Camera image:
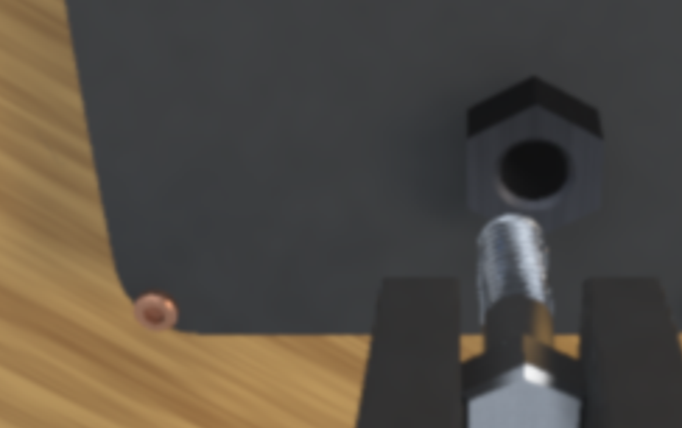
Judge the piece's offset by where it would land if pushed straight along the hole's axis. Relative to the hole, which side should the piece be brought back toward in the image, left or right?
Right
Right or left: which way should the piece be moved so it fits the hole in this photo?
right
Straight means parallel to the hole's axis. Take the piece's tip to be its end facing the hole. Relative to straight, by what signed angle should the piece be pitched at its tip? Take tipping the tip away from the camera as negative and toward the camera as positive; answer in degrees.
-3°
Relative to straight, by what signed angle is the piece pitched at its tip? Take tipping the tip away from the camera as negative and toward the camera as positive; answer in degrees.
+3°
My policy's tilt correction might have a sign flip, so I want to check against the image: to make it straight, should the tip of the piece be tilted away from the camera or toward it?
The tip should be tilted away from the camera.
